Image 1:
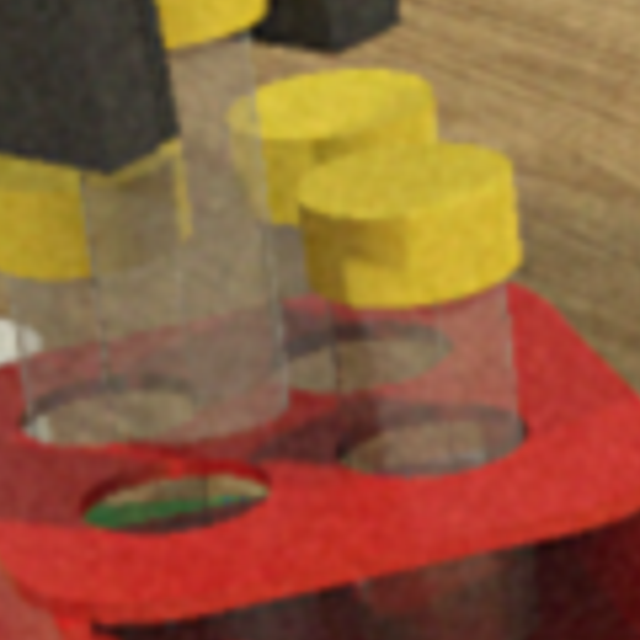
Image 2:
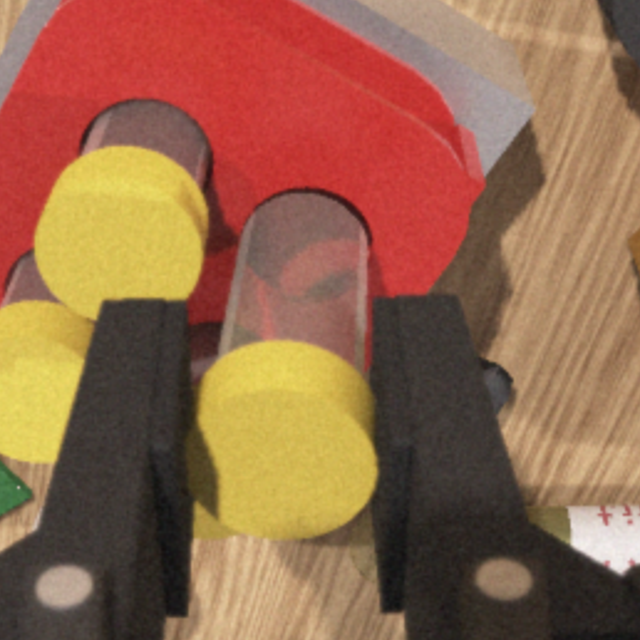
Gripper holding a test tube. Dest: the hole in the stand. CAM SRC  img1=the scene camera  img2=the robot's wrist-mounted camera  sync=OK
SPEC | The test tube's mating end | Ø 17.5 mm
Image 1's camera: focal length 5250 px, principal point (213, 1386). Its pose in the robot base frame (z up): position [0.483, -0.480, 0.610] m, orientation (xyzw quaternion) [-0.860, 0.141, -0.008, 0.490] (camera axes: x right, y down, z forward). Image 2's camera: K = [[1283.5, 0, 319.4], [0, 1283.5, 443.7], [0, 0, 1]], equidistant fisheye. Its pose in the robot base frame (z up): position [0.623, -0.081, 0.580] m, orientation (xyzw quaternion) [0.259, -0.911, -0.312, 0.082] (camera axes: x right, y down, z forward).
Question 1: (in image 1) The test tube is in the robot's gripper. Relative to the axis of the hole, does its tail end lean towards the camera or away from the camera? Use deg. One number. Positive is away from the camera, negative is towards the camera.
2.1
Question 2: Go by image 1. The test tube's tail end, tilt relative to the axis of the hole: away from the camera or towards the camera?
away
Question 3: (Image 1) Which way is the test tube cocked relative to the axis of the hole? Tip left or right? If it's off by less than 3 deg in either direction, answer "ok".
ok
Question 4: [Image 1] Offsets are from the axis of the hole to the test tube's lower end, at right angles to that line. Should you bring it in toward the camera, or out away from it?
Out away from it
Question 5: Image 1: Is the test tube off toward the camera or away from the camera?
toward the camera
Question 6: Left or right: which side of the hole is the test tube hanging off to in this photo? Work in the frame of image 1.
right
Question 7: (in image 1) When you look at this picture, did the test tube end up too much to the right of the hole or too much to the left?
right
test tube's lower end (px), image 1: (200, 418)
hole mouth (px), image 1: (175, 496)
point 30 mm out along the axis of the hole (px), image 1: (135, 203)
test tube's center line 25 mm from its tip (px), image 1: (170, 166)
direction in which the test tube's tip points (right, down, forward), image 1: [0.11, 0.87, 0.49]
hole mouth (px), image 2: (306, 246)
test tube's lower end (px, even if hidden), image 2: (304, 245)
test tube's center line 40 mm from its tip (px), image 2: (283, 423)
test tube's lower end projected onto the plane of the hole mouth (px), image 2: (305, 215)
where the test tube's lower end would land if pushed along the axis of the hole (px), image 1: (212, 505)
